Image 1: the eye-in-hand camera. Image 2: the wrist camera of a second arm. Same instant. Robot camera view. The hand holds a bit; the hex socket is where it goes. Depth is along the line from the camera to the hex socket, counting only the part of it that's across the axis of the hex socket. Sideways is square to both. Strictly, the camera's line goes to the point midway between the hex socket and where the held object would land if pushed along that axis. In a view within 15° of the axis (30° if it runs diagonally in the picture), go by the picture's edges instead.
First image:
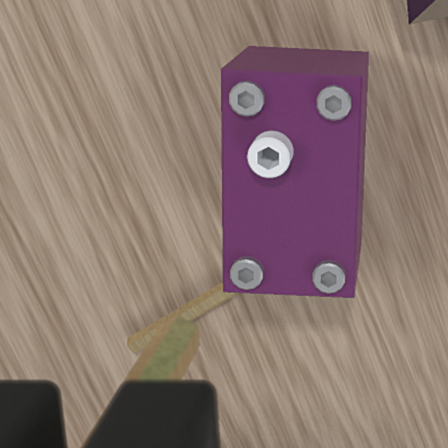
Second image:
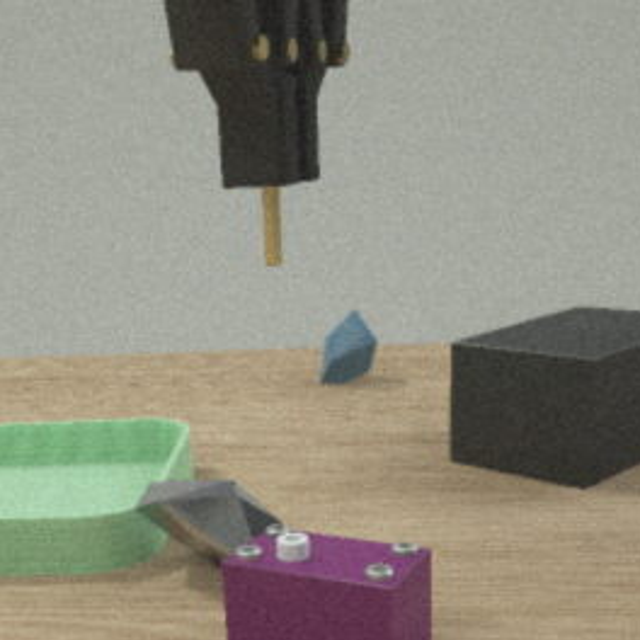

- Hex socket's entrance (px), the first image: [268, 158]
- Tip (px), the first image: [181, 333]
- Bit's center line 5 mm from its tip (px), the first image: [164, 361]
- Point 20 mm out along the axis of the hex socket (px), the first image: [248, 194]
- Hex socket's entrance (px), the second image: [292, 538]
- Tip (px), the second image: [273, 265]
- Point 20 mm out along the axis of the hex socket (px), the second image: [289, 466]
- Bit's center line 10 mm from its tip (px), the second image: [271, 222]
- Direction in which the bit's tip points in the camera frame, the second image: [0.06, 0.89, 0.44]
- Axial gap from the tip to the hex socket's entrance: 70.6 mm
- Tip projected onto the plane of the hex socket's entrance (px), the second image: [286, 532]
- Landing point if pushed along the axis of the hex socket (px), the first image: [283, 142]
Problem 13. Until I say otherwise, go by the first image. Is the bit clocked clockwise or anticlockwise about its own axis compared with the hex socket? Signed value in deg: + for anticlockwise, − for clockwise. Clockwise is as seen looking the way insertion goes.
+3
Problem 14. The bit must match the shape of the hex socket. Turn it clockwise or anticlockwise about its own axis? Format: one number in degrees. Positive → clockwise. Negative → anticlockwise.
+3
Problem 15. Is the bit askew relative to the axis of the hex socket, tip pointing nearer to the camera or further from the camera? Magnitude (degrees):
3 degrees nearer
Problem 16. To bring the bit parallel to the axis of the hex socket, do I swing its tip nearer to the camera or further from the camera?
Further
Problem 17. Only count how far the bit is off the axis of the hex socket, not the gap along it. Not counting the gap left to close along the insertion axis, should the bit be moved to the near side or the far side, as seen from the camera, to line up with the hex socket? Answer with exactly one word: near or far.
far
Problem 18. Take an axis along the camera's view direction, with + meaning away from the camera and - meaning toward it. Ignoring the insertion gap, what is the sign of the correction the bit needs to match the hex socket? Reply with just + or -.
+
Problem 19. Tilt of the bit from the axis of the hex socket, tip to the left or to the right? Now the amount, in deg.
1 degree right
